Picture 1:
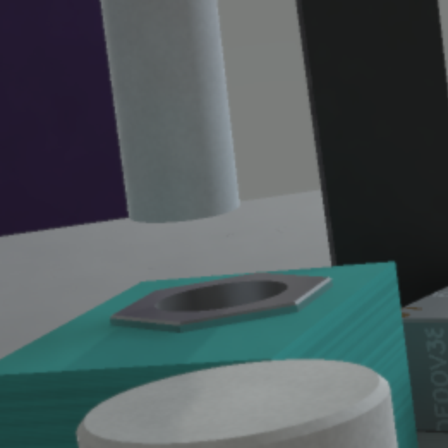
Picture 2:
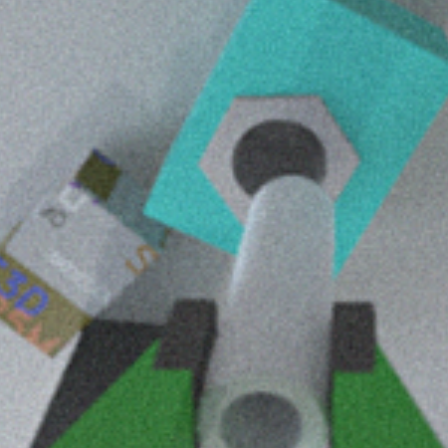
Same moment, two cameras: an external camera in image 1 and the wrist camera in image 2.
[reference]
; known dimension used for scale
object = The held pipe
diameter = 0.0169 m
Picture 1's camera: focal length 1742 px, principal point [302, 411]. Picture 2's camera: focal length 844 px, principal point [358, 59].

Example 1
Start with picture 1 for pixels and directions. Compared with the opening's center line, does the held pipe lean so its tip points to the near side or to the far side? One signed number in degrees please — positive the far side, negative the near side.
3
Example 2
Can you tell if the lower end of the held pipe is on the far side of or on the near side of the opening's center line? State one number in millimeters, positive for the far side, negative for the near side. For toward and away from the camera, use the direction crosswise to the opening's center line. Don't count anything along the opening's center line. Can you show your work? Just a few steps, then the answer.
Picture 1: tip at [184, 210], opening at [221, 295]
Picture 2: tip at [292, 215], opening at [279, 163]
Let g be the gap along the axis, d the offset away from picture 1's camera, and s the offset to the right in picture 1
s ≈ -3.6 mm
In picture 1 it looks 13.6 mm out along the axis: 0.98 g + 0.18 d = 13.6
In picture 2 it looks 10.0 mm out along the axis: 0.42 g + 0.91 d + 0.02 s = 10.0
Solving: g = 12.9 mm, d = 5.1 mm
=> 5.1
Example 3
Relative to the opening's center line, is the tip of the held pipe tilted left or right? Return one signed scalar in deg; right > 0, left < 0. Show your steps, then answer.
Tip at [184, 210]
30 mm back along its center line: [159, 9]
If it were straight, that would be at [153, 10]
The difference has a component of 6.8 px right
At about 6.8 px/mm, that's 6.8 / 6.8 = 1.0 mm
Its tail end leans asin(1.0 / 30) = 2° that way, so its tip points left
=> -2
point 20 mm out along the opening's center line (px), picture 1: [201, 164]
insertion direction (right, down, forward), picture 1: [0.14, 0.96, 0.25]
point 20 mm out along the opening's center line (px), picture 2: [274, 208]
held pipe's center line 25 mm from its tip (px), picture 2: [283, 279]
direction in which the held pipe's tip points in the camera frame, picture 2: [-0.01, -0.26, 0.97]
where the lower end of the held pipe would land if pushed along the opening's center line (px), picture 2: [294, 186]
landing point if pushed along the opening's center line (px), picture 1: [197, 293]
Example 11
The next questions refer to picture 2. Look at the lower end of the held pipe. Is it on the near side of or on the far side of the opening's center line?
far side
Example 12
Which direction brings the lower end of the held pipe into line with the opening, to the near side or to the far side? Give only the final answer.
near side
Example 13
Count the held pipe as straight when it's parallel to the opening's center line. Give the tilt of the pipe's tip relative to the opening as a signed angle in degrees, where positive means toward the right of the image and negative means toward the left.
+2°
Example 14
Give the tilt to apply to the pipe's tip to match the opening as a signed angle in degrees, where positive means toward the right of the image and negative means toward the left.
-2°
